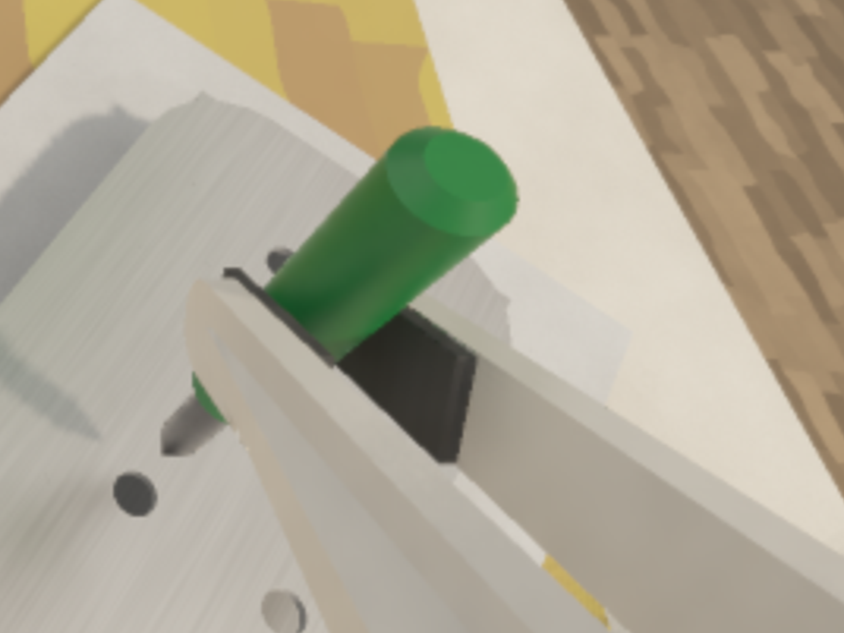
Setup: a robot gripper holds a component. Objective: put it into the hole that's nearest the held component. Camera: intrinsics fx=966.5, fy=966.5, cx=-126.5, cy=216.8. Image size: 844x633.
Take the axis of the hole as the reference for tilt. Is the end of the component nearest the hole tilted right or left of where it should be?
right
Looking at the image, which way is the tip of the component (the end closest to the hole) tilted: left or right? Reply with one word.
right
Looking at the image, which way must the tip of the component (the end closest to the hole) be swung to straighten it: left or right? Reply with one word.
left
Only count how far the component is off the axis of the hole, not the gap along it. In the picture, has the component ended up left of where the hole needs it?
No
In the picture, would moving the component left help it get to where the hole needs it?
Yes
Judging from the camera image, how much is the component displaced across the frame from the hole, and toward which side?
1.0 mm toward the right
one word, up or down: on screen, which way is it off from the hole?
up
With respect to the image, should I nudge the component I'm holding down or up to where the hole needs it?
down
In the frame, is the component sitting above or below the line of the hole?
Above
